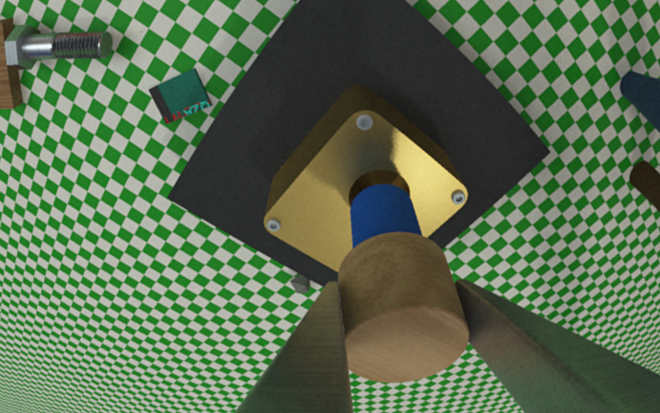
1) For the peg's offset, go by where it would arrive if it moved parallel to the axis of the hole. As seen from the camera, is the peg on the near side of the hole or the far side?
far

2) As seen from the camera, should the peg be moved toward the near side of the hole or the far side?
near

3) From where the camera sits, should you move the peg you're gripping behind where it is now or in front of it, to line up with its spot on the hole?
In front
